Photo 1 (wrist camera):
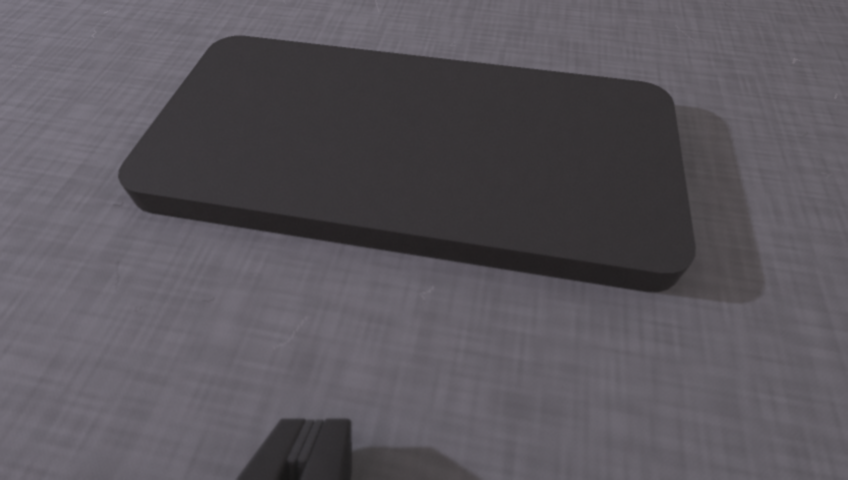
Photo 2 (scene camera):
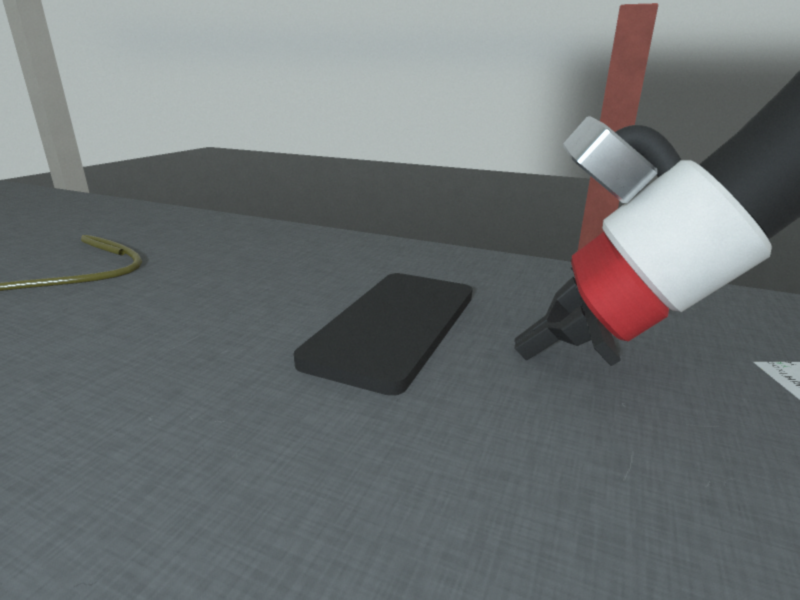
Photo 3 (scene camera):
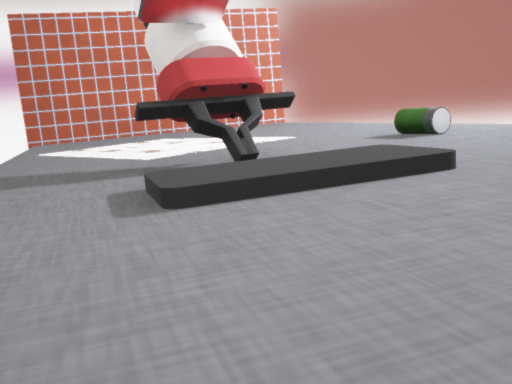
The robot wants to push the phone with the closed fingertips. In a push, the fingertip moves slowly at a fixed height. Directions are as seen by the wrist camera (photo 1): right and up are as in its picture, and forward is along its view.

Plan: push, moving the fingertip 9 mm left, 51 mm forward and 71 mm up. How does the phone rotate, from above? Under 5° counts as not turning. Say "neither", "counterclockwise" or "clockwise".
clockwise

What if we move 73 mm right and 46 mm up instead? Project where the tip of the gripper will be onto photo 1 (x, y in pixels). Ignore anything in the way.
(666, 225)

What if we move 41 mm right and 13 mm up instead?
(516, 384)

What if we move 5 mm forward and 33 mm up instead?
(321, 285)

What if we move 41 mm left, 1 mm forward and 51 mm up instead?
(121, 197)
